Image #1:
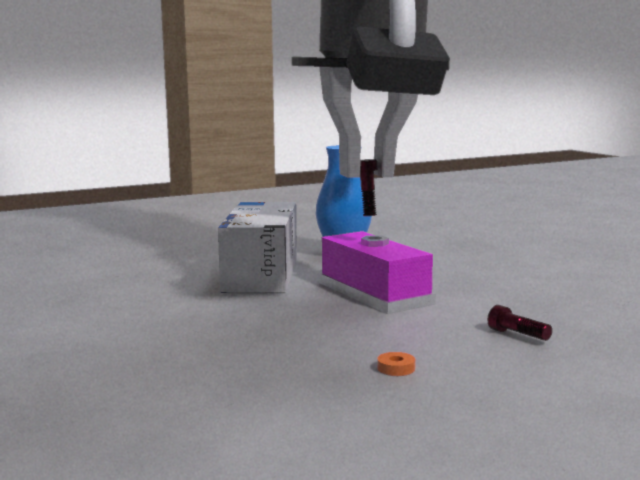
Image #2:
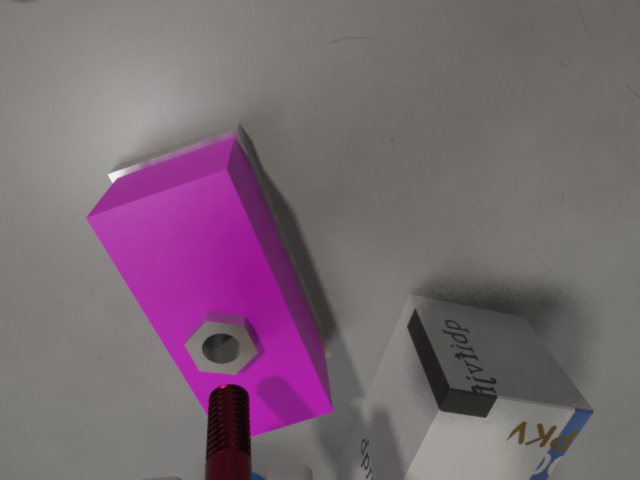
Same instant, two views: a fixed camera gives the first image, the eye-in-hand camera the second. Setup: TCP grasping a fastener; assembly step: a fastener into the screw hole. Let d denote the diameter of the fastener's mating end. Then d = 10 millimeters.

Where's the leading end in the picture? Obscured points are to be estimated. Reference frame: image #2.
(229, 397)
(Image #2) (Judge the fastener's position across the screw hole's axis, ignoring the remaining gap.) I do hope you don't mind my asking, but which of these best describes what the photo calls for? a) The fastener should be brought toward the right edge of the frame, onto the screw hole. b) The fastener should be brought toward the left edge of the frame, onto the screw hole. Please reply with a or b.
b
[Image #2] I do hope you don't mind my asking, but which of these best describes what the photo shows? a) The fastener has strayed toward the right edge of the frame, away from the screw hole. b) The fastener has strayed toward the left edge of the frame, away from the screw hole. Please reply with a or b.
a
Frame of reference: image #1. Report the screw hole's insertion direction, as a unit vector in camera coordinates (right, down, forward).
[0.01, 0.97, 0.22]
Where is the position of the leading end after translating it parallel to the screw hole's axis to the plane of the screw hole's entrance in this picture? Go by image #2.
(233, 354)
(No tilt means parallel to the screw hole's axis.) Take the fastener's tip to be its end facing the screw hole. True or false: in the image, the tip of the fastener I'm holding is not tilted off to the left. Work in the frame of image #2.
False
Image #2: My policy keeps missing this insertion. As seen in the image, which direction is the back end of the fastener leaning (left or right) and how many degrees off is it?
Right, 4 degrees
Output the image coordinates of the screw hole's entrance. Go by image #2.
(221, 348)
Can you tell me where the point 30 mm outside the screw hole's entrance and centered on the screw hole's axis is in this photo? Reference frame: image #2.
(209, 439)
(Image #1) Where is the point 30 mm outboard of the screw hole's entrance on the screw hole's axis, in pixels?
(375, 195)
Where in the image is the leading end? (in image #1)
(369, 215)
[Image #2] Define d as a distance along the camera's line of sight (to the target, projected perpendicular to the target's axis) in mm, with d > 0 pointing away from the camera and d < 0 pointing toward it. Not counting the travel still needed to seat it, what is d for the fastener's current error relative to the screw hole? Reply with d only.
1.6
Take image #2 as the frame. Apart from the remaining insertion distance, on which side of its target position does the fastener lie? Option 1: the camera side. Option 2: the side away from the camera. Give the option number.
2
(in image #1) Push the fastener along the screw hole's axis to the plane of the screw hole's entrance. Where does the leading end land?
(369, 237)
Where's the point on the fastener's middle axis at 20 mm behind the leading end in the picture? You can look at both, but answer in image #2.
(228, 472)
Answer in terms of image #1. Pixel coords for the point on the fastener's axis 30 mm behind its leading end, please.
(366, 172)
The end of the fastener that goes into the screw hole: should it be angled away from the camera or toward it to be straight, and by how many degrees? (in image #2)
Away from the camera, 4°
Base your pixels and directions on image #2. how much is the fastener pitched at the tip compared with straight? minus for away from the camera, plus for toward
+4°
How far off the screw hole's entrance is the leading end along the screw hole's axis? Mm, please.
15.6 mm
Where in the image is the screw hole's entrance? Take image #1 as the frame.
(374, 238)
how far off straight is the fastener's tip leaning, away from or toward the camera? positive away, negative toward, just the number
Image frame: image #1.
-3°
